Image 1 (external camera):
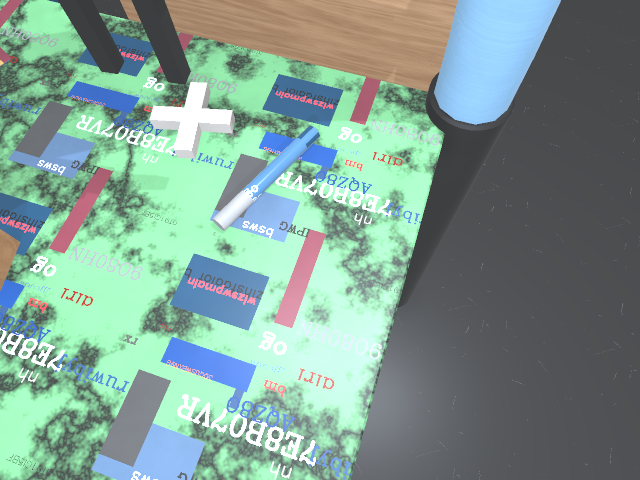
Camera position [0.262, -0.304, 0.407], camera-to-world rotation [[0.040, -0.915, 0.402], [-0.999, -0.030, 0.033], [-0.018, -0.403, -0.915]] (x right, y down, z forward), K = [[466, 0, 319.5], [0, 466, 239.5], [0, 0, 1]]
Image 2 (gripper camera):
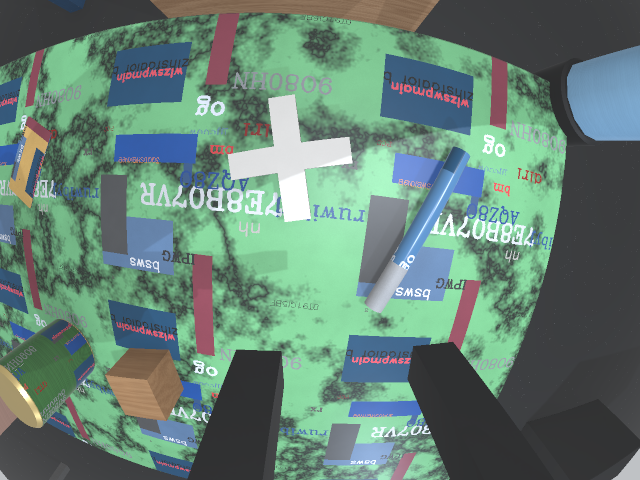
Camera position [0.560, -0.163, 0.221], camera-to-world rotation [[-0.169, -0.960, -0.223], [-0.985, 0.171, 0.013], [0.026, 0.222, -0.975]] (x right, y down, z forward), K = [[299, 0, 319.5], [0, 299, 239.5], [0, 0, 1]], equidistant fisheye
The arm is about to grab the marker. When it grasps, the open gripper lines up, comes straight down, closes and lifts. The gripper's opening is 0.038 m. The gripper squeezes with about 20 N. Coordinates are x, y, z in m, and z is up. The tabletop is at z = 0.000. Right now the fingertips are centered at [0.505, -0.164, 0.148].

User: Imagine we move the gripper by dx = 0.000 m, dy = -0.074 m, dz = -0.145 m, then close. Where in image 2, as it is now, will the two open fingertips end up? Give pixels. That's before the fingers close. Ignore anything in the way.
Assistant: [396, 229] and [441, 229]

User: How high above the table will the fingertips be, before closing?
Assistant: 0.003 m

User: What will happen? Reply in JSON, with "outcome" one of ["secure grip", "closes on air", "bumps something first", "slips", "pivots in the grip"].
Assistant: {"outcome": "secure grip"}

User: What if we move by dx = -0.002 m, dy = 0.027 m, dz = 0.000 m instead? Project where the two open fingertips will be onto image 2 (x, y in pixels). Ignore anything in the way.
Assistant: [201, 376] and [321, 381]

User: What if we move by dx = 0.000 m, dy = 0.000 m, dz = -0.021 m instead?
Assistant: [288, 331] and [393, 328]

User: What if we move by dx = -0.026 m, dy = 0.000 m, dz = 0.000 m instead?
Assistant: [300, 422] and [410, 416]

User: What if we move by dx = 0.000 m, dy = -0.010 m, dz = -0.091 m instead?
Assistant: [313, 266] and [378, 265]
